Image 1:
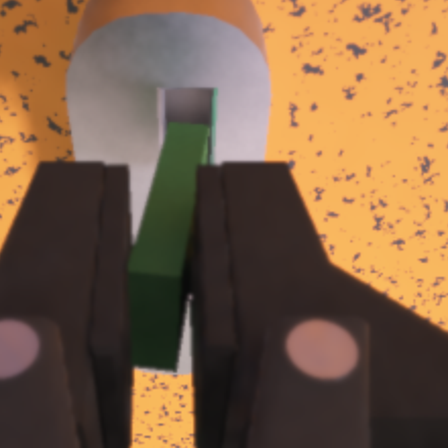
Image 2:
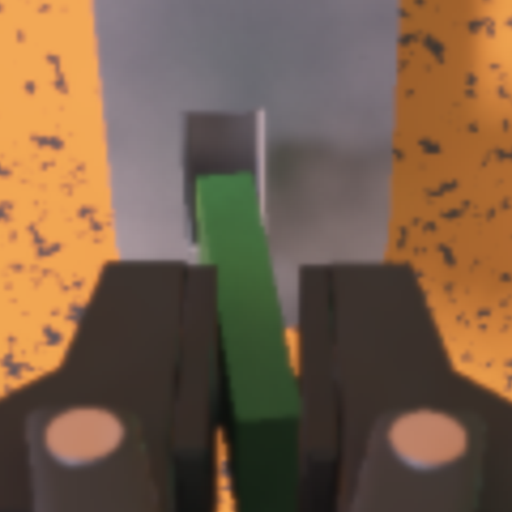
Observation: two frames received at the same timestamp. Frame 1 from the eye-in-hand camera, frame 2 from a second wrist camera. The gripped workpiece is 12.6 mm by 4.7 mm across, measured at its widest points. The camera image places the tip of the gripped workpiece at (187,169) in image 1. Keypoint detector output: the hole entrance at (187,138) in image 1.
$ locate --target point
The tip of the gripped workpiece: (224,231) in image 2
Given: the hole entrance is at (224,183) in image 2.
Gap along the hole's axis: 6.9 mm
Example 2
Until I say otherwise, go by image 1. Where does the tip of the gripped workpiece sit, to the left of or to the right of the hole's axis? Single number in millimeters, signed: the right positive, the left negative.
0.0
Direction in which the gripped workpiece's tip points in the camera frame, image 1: [0.14, -0.64, 0.76]
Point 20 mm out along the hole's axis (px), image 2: (224,320)
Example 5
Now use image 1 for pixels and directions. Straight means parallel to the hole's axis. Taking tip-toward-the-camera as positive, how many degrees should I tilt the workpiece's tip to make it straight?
6 degrees
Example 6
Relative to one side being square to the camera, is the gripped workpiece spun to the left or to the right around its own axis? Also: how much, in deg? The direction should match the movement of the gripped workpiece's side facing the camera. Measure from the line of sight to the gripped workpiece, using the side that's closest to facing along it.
Left, 9 deg
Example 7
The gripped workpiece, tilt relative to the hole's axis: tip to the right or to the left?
Right
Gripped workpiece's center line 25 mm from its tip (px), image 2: (264,449)
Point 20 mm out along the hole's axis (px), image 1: (187,245)
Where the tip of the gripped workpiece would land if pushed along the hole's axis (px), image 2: (224,187)
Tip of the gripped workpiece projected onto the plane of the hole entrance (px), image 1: (187,136)
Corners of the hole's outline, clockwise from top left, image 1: (161,91), (213,90), (210,181), (163,181)
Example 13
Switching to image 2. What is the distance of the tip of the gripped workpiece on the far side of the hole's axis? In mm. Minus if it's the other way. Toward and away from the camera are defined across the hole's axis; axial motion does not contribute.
+0.4
